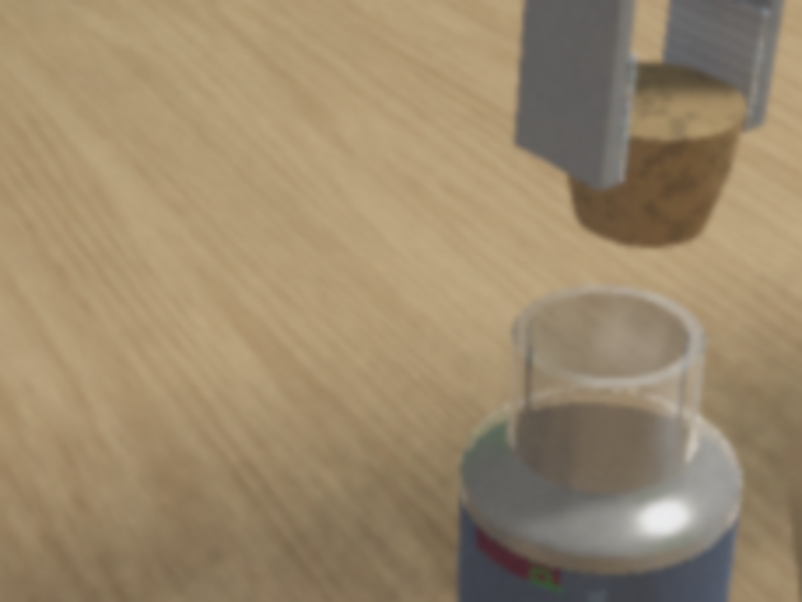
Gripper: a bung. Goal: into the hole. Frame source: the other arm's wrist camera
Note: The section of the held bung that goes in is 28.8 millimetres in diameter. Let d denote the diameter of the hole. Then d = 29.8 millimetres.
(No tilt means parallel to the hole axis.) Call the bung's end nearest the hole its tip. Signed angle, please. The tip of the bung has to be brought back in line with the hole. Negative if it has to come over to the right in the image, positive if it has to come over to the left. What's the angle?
-2°

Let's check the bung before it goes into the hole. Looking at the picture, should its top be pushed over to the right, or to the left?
Left

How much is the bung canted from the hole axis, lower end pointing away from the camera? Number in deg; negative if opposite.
1

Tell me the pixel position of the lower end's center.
(640, 214)

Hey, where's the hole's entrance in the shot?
(608, 333)

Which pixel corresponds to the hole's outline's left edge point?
(527, 328)

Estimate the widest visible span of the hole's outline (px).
163

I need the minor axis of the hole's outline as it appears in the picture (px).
85

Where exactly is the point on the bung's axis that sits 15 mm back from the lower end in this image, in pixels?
(649, 136)

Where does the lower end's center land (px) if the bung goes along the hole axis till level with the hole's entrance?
(631, 337)
